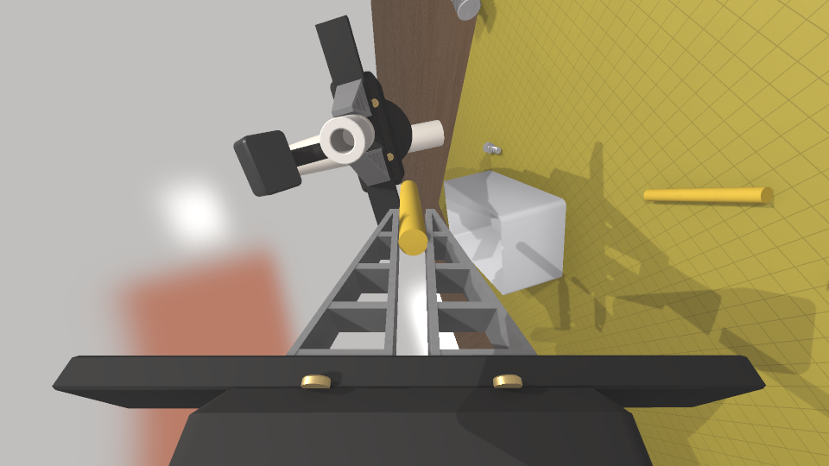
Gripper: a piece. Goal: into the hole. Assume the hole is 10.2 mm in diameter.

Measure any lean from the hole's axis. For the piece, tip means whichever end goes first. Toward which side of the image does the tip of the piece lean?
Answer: Left
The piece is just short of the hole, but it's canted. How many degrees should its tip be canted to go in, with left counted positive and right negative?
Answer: -2°
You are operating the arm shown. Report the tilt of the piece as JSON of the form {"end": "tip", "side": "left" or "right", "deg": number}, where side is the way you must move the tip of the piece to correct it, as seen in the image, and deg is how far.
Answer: {"end": "tip", "side": "right", "deg": 2}
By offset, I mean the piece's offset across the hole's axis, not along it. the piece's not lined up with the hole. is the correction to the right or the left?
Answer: to the left
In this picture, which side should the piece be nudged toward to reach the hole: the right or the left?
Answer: It should be nudged toward the left.
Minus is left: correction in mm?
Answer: -28.1 mm
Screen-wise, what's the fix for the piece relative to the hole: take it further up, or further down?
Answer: Take it further up on the screen.
